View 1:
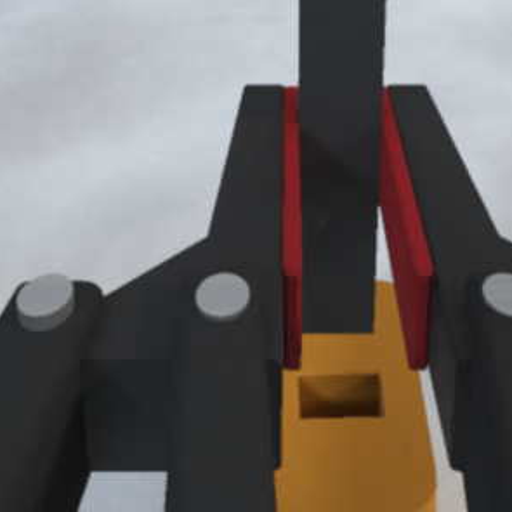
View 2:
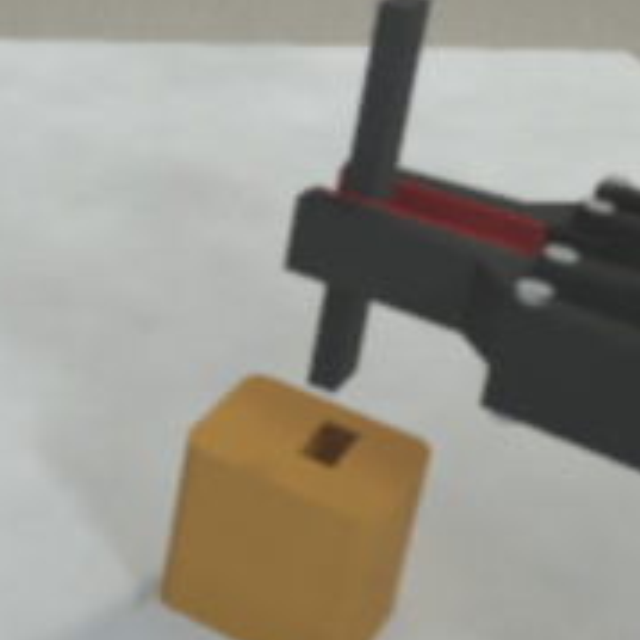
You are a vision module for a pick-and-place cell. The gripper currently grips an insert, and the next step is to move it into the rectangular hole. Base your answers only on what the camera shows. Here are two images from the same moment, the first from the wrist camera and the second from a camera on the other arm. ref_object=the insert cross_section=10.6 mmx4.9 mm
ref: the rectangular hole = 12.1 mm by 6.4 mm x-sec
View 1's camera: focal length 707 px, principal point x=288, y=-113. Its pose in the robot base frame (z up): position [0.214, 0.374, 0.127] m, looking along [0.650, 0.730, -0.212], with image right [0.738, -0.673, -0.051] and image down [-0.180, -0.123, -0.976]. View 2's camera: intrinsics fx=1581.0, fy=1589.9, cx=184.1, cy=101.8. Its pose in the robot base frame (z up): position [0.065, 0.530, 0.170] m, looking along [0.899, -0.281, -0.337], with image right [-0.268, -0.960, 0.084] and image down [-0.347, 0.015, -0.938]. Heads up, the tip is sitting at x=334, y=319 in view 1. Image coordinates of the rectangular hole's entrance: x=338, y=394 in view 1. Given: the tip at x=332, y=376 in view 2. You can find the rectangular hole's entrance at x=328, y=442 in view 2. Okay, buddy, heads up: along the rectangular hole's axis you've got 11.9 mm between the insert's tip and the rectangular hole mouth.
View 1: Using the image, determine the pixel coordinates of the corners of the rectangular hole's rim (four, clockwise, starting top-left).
x=297, y=374, x=378, y=372, x=383, y=415, x=296, y=417
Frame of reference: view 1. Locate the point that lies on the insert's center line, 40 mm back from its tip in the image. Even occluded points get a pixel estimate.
x=339, y=65
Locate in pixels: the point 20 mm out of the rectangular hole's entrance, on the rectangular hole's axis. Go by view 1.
x=334, y=284
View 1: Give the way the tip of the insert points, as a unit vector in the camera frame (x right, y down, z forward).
[0.00, 0.97, 0.25]
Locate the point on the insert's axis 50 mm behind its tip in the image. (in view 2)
x=389, y=83
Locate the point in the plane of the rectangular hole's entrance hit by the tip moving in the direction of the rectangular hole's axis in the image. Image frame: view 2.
x=318, y=439
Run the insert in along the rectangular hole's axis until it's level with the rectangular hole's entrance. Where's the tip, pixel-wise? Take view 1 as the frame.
x=337, y=382
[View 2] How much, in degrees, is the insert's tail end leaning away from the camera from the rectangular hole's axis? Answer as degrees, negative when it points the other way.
3
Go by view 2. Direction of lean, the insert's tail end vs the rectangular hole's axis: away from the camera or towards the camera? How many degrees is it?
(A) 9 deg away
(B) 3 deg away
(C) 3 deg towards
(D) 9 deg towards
B
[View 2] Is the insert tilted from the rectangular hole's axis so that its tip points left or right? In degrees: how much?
Right, 1 deg
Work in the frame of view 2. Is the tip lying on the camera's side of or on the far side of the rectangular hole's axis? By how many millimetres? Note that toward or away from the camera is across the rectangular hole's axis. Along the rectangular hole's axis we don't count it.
Far side, 0.4 mm
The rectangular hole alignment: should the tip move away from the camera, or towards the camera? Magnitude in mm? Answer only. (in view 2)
Towards, 0.4 mm
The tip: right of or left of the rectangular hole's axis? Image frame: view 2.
Left
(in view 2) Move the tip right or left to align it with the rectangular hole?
Right
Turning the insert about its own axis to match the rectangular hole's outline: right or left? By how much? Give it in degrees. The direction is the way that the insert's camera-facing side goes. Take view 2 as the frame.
Left, 1 deg
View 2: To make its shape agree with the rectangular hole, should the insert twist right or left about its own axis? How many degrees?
Left, 1 deg
